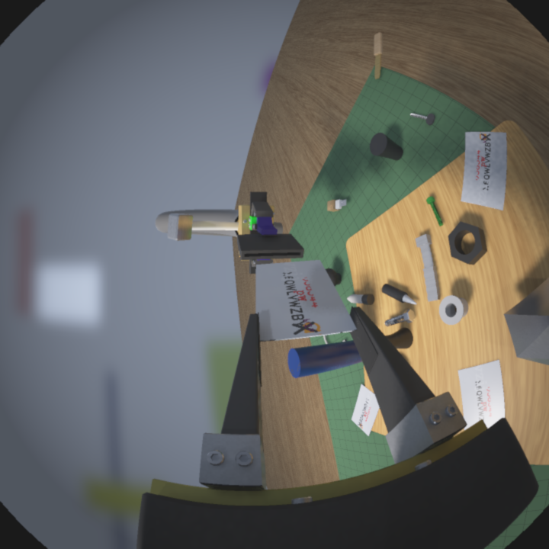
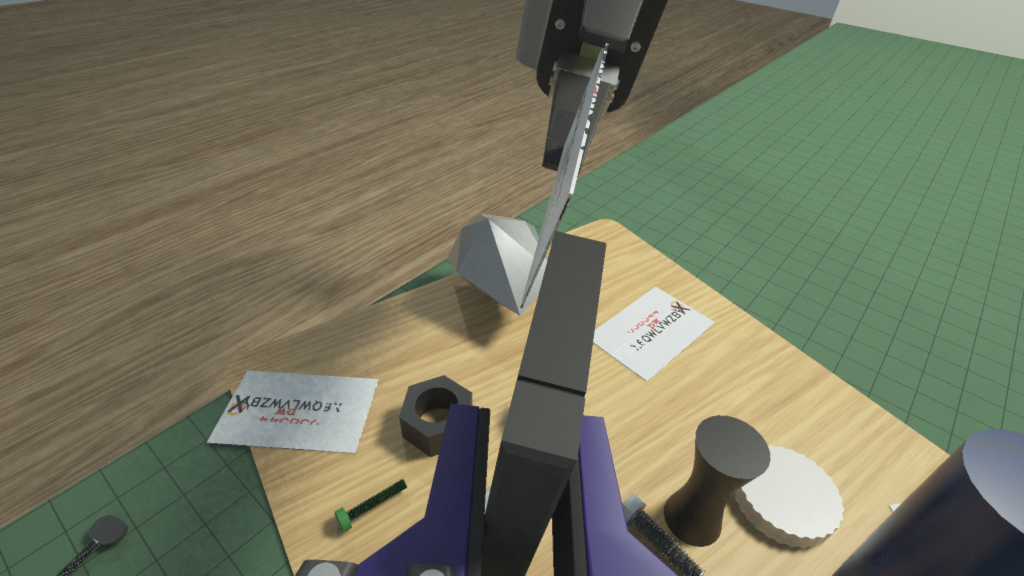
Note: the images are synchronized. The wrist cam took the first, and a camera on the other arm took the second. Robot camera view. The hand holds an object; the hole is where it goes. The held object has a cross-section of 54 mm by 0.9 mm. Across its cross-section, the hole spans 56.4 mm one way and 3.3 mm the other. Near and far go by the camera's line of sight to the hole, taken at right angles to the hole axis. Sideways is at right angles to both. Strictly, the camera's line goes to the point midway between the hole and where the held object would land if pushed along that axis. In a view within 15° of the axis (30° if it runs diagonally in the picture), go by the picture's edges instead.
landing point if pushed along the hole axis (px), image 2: [519, 345]
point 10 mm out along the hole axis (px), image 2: [558, 309]
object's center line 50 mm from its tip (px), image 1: [297, 297]
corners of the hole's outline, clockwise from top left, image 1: [244, 253], [300, 252], [300, 255], [244, 256]
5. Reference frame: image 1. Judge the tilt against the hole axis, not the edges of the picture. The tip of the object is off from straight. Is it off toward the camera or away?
away
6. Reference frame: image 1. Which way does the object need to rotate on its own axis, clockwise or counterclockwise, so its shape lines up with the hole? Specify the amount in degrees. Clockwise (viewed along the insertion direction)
clockwise, 7 degrees
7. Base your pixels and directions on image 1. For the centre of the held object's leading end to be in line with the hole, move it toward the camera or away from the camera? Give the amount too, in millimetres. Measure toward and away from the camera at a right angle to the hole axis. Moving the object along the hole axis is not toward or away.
away, 3.4 mm
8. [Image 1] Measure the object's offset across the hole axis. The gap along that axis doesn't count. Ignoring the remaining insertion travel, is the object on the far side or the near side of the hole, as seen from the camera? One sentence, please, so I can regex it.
It is on the near side.
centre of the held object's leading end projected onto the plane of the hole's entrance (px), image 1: [278, 247]
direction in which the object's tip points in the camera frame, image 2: [-0.23, 0.78, -0.59]
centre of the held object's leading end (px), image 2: [542, 259]
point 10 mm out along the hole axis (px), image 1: [275, 258]
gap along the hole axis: 32.6 mm
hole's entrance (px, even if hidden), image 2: [551, 339]
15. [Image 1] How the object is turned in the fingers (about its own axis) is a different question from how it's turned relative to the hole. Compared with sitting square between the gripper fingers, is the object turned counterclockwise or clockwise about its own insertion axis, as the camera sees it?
Counterclockwise
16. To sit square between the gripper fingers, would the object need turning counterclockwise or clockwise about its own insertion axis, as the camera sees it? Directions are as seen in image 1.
Clockwise
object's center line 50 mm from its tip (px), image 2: [570, 150]
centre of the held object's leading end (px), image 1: [288, 262]
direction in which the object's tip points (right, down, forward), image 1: [-0.07, -0.49, 0.87]
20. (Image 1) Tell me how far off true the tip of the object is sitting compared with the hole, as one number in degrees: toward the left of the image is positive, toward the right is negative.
-8°
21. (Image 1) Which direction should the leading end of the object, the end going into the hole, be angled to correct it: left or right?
left
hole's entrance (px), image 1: [273, 254]
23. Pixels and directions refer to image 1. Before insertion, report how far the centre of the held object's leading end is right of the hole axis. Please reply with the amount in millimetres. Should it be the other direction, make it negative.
8.0
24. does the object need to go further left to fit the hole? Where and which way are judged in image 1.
yes
